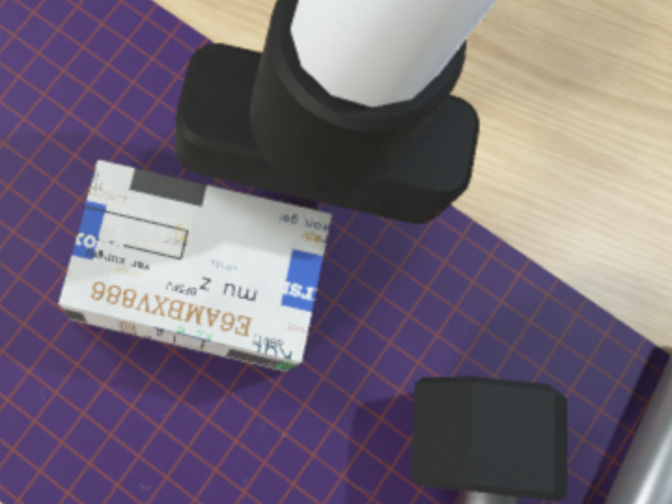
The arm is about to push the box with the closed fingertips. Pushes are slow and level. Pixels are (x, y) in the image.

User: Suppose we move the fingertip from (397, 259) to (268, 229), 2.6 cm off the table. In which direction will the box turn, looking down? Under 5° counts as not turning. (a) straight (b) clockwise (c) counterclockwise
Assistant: c
